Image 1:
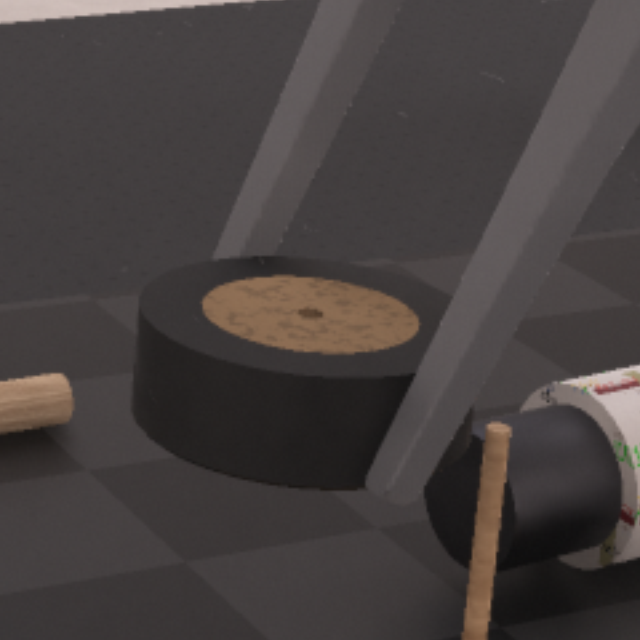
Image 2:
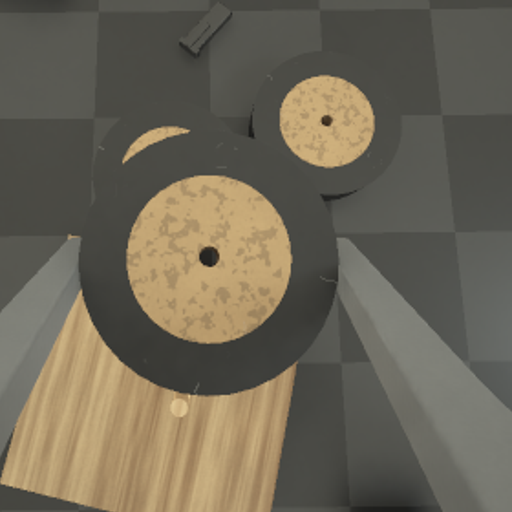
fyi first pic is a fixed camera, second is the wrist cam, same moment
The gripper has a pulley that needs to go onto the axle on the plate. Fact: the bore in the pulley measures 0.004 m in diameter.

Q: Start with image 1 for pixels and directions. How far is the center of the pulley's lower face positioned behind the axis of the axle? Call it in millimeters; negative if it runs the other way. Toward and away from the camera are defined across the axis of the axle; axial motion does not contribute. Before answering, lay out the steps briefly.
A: Image 1: leading end at (300, 421), axle at (498, 427)
Image 2: leading end at (207, 258), axle at (179, 407)
Let g be the gap along the axis, d the offset away from image 1's camera, and s the offset to the right in image 1
s ≈ -29.3 mm
In image 1 it looks -2.9 mm out along the axis: 0.92 g + 0.39 d + 0.02 s = -2.9
In image 2 it looks -1.0 mm across the axis (right is positive): 0.93 d - 0.36 s = -1.0
Solving: g = 2.7 mm, d = -12.4 mm
=> -12.4
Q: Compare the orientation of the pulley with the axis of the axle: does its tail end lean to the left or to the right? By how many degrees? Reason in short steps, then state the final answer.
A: Leading end at (300, 421)
10 mm back along its center line: (306, 358)
If it were straight, that would be at (305, 358)
The difference has a component of 0.2 px to the right
At about 6.86 px/mm, that's 0.2 / 6.86 = 0.0 mm
Its tail end leans asin(0.0 / 10) = 0° that way
=> 0 degrees
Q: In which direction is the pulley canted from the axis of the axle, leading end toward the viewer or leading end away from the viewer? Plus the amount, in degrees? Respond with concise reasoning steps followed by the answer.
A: If it were straight, the pulley would be seen about 67° from end-on
It's seen about 68° from end-on
Its tail end leans 68 - 67 = 1° away from the viewer, so its leading end points toward the viewer
=> 1 degree toward
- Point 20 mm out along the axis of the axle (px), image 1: (512, 303)
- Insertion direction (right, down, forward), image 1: [-0.07, 0.96, 0.28]
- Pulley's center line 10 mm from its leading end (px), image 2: (208, 257)
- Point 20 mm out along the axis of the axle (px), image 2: (173, 433)
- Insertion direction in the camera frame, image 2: [0.00, 0.23, 0.97]
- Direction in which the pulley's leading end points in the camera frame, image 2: [-0.02, 0.22, 0.98]
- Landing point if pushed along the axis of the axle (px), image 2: (207, 258)
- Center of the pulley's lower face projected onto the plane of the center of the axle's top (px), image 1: (298, 438)
